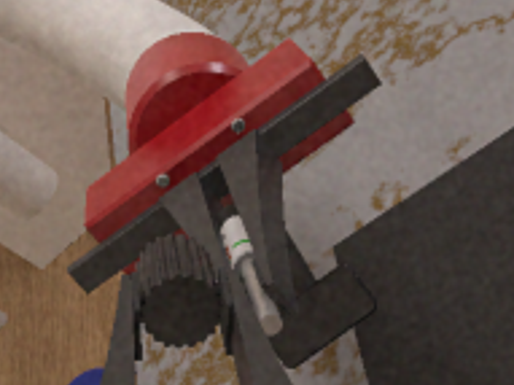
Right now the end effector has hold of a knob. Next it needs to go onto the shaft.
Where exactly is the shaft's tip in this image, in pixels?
x=270, y=324
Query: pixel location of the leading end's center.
x=173, y=268
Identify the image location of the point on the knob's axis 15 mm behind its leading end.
x=178, y=296
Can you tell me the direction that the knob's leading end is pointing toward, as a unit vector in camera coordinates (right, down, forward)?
[-0.07, -0.38, 0.92]
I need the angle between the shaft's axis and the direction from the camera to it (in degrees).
30.5
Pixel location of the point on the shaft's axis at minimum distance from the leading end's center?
x=270, y=325
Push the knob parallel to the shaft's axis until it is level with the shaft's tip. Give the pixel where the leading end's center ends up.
x=173, y=267
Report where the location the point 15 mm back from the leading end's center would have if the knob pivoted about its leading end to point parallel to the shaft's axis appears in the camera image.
x=178, y=296
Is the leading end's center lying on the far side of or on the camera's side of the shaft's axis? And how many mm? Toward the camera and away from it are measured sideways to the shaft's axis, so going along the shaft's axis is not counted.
21.9 mm to the camera's side
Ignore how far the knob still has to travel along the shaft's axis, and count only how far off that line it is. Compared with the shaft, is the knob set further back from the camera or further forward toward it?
Further forward
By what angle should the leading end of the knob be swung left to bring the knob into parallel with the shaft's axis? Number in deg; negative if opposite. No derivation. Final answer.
-0.5
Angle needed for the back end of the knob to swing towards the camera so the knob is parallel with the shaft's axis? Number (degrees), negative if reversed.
0.1
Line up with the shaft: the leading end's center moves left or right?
Right
